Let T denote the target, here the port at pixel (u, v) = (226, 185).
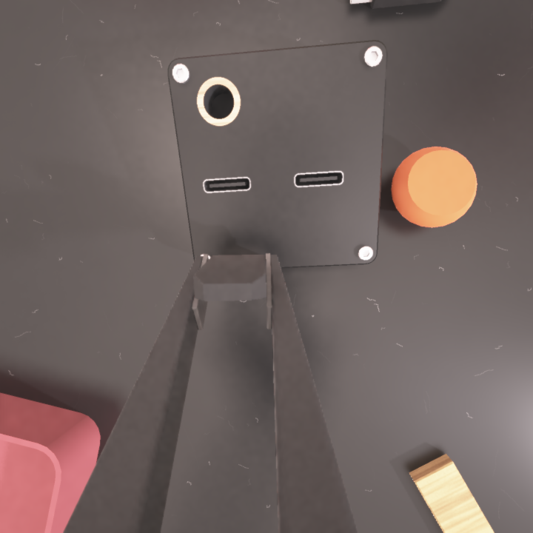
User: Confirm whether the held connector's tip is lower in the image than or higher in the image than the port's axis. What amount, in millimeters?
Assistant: Lower, 31 mm
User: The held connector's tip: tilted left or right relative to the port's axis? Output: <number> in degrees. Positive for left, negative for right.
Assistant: 3
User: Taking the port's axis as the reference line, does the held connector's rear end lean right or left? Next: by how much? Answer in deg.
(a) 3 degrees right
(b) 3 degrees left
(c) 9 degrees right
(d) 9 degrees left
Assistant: a
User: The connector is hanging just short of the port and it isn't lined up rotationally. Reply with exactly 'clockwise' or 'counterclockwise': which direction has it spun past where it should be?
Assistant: clockwise
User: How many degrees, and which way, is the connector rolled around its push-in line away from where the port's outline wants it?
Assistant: 3° clockwise.
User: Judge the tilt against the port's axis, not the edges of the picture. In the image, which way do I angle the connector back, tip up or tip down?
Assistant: Tip up
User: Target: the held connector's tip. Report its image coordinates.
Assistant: (241, 259)
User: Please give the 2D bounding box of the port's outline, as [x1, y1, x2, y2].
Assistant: [204, 178, 249, 191]
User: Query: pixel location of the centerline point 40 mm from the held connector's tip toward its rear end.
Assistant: (230, 284)
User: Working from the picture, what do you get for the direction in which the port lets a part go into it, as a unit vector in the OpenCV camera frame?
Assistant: [0.05, -0.31, 0.95]
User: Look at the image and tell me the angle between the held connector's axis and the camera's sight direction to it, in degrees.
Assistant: 12 degrees
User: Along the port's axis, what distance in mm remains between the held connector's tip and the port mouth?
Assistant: Hard to tell from nearly end-on: probably 0 to 4 mm. A side view would settle it.
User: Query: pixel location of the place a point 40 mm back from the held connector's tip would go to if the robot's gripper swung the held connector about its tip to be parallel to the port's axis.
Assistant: (224, 296)
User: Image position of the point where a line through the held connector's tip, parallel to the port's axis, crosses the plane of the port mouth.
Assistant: (241, 259)
